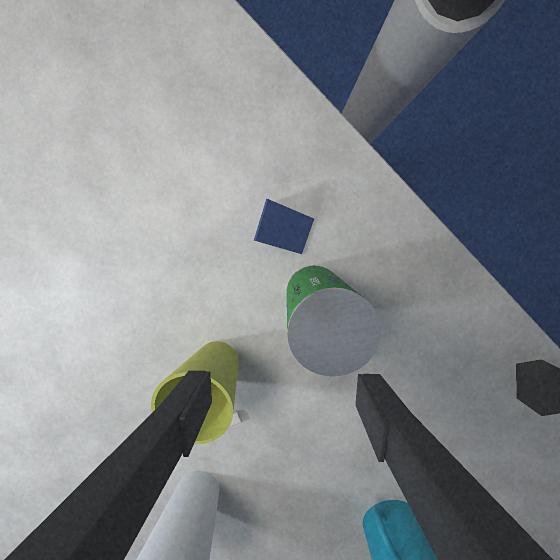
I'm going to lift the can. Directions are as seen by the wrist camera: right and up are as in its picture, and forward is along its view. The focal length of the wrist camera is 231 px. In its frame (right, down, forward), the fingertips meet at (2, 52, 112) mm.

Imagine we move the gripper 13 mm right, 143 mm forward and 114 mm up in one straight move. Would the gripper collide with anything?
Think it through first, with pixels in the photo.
Path of the gripper's tip: (283, 388) to (293, 224)
Height above the table: 176 mm to 13 mm
After 61 mm, a finger hits the can at (341, 312).
Answer: Yes
